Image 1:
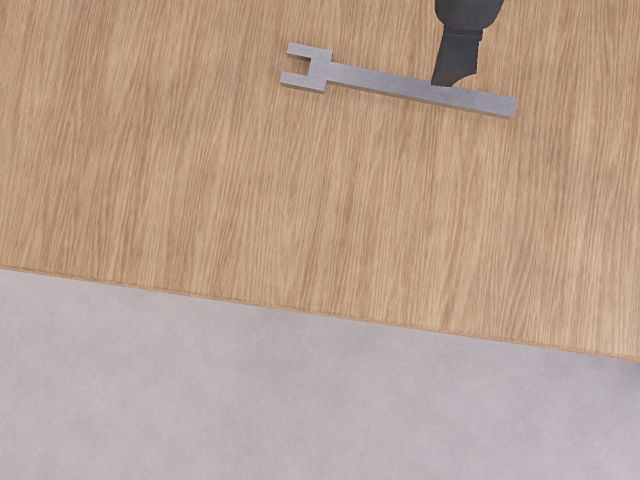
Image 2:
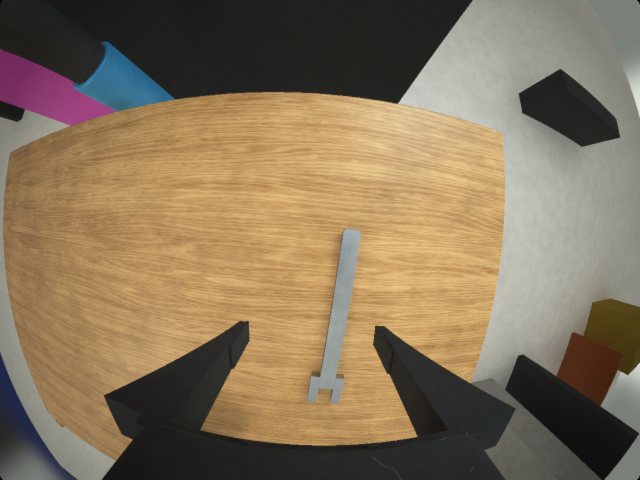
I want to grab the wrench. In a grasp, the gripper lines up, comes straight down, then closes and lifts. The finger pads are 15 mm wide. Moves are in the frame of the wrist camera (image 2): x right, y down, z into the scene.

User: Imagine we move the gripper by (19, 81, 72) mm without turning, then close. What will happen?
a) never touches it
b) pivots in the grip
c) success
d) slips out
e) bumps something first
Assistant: a
